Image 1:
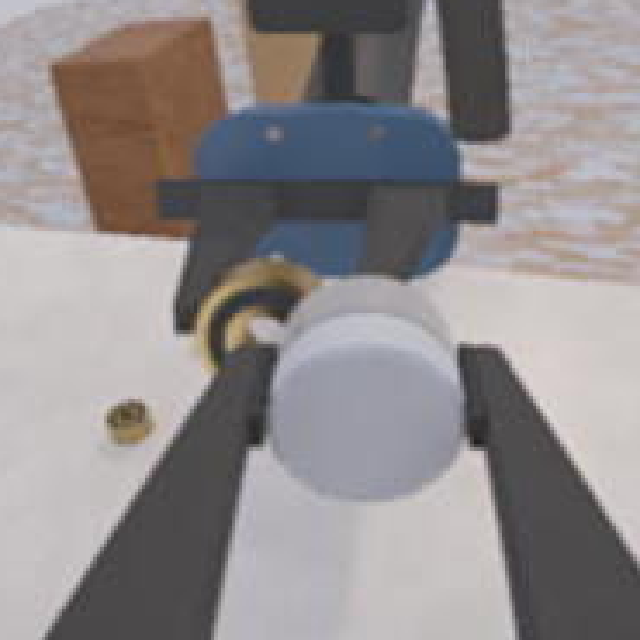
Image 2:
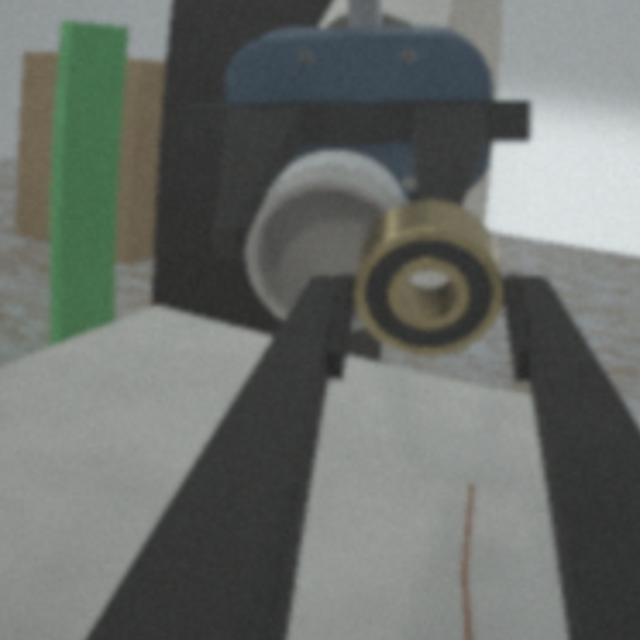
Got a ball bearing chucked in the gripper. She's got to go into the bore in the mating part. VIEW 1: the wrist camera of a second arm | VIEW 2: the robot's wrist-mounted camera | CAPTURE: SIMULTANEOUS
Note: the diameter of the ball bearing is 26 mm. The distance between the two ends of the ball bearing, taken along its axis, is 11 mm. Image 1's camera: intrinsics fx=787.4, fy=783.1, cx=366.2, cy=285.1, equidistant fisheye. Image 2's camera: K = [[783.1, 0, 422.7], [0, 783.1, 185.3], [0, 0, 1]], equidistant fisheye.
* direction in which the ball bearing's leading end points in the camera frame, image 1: [-0.04, 0.32, -0.95]
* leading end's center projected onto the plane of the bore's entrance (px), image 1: (261, 351)

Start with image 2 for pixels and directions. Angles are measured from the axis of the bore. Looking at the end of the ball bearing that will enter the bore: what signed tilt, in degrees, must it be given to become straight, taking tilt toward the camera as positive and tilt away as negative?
-8°

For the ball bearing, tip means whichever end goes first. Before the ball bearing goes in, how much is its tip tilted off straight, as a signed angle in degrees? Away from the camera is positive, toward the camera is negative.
-8°
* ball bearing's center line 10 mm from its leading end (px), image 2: (429, 293)
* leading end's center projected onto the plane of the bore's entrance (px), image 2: (428, 257)

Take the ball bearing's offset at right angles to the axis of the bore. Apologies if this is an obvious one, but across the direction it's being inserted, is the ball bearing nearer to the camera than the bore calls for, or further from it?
nearer
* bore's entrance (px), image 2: (327, 260)
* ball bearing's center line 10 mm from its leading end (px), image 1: (272, 323)
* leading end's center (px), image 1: (264, 342)
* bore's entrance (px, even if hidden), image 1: (366, 353)

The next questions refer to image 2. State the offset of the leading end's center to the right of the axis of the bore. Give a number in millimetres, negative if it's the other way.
+19
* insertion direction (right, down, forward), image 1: [0.00, 0.44, -0.90]
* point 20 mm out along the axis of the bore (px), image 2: (317, 305)
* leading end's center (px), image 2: (429, 264)
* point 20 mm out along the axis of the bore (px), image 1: (367, 302)
